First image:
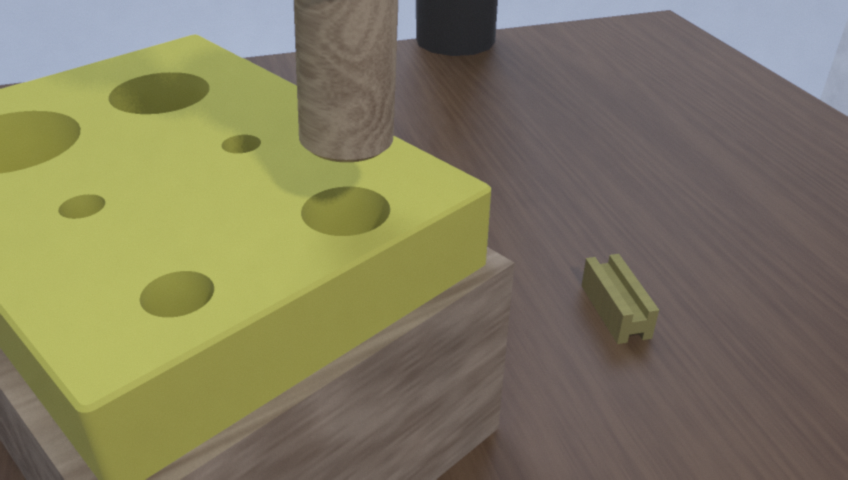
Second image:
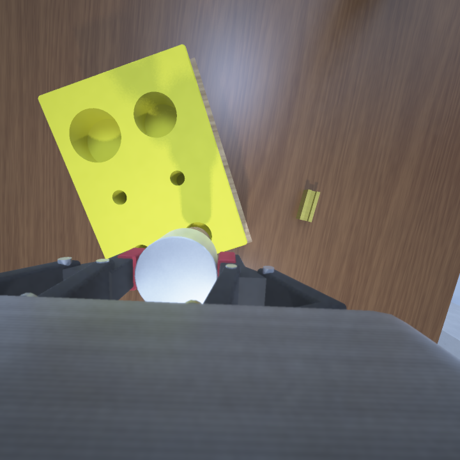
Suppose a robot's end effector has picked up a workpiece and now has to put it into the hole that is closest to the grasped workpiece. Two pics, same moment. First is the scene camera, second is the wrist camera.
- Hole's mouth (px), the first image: [345, 210]
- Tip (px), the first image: [346, 143]
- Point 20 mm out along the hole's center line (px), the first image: [342, 153]
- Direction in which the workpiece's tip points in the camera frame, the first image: [-0.06, 0.82, 0.57]
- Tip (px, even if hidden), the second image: [194, 242]
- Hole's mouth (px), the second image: [197, 236]
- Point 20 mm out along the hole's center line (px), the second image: [194, 240]
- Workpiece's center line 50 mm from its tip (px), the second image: [186, 258]
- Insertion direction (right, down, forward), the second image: [-0.01, -0.14, 0.99]
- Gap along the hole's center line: 23.6 mm
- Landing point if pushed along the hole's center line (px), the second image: [198, 237]
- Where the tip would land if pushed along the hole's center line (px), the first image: [350, 210]
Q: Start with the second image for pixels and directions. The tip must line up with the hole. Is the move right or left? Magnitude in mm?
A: Left, 1.1 mm
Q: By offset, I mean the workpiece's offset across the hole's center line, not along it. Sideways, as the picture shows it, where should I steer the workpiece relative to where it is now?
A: Further left
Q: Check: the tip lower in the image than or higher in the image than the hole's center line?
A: Lower
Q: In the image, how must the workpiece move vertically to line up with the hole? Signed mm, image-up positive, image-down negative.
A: +1.0 mm
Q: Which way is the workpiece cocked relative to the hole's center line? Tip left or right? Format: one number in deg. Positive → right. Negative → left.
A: -3
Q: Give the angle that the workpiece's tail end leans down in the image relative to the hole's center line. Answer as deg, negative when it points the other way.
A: 0
